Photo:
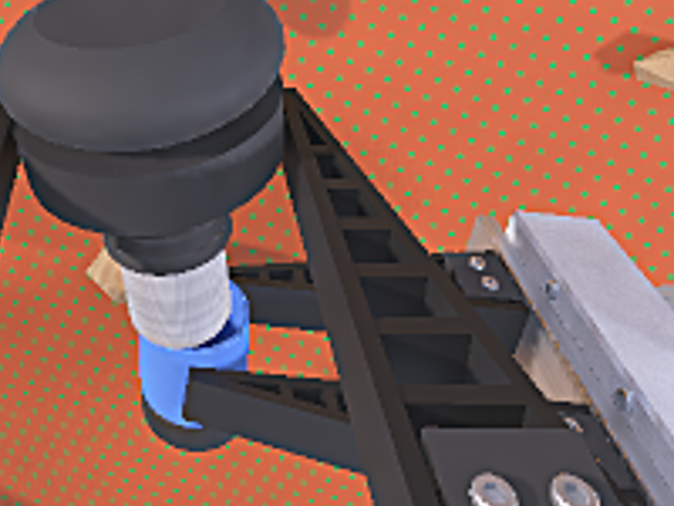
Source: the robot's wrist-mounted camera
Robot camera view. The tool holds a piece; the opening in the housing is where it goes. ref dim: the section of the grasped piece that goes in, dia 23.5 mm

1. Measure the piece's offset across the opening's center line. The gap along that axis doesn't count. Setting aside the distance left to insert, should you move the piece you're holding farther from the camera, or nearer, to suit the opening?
Farther
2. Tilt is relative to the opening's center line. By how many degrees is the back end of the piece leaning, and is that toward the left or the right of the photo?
7°, toward the left.
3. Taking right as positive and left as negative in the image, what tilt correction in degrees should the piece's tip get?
-7°
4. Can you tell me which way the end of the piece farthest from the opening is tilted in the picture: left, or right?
Left
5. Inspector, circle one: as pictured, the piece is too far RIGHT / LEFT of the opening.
Left
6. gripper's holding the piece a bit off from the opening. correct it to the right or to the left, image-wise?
to the right
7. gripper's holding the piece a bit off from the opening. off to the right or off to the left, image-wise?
to the left
